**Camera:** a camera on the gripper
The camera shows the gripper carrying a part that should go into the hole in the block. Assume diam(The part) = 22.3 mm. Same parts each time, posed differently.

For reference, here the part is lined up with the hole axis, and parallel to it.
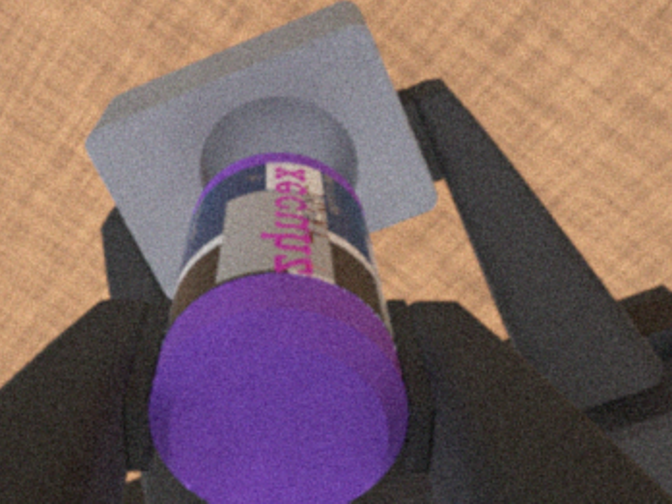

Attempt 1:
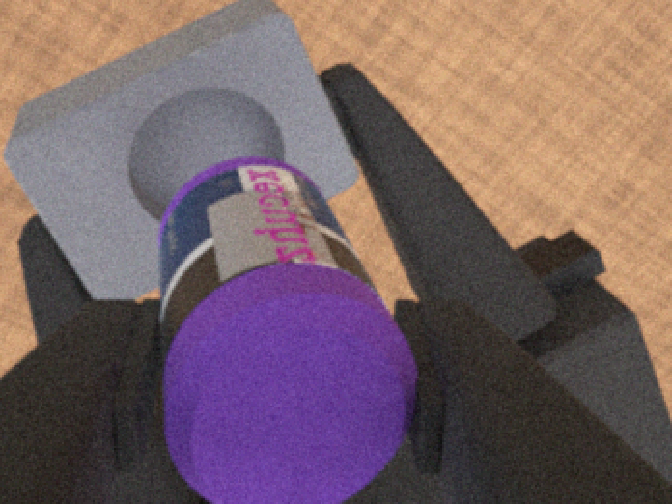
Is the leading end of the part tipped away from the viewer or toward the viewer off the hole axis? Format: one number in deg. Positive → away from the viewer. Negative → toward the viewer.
+3
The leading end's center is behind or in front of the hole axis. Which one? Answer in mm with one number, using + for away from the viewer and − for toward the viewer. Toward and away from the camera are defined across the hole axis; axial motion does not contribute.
+2.5

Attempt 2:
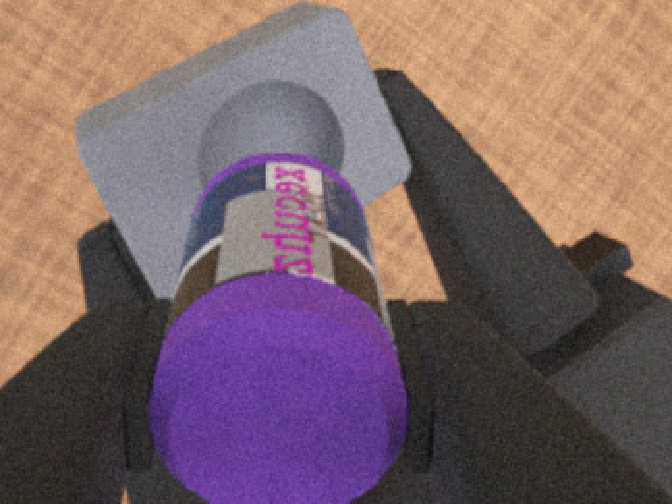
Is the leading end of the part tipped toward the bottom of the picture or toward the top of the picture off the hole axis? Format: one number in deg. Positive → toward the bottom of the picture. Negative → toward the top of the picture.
-9
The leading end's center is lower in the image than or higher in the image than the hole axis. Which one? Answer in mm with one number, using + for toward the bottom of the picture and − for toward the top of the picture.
+3.5

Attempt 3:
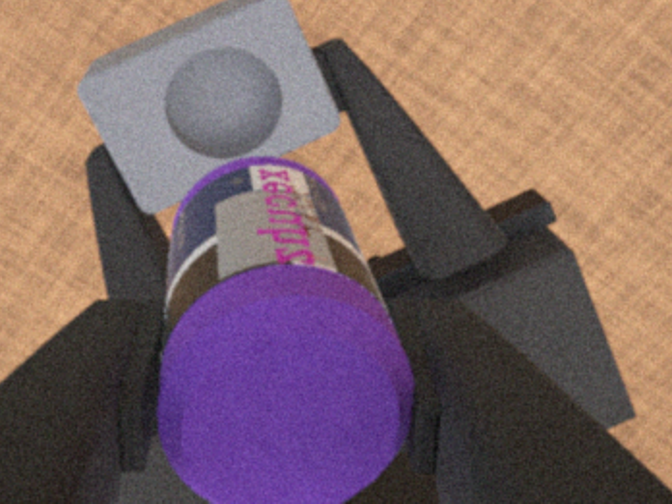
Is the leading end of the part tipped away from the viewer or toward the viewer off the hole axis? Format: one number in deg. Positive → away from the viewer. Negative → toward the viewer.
0
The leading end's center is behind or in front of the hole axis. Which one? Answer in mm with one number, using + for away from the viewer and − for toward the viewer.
-0.1

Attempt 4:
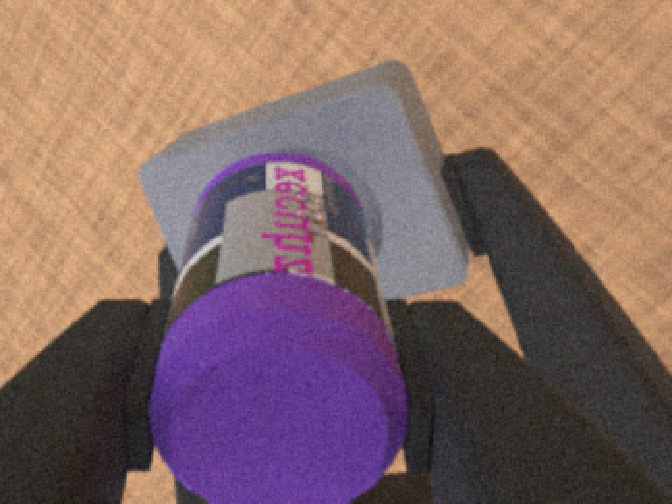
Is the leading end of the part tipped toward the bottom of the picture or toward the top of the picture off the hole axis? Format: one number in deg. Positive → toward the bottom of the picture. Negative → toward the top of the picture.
-4
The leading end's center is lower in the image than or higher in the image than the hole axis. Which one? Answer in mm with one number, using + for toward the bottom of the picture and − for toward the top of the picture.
-7.6

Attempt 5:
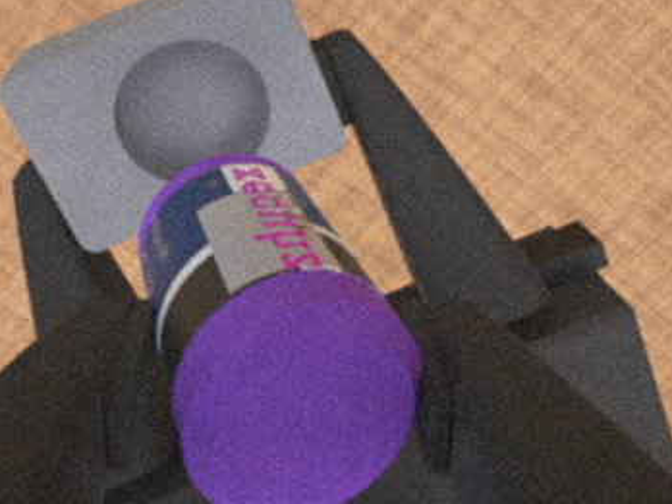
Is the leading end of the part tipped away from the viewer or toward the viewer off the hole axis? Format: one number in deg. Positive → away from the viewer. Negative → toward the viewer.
0
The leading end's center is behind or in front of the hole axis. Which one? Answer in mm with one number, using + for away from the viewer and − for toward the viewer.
+7.2

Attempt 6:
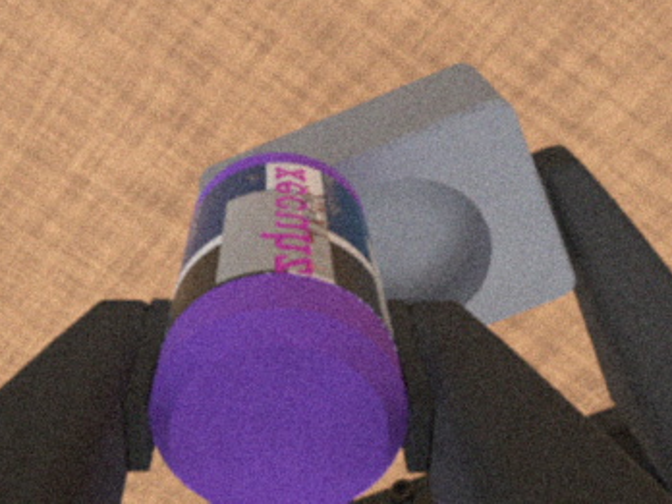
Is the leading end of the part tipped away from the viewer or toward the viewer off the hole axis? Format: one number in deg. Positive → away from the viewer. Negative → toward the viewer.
0
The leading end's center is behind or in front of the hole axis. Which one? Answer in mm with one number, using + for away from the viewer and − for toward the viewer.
-10.6
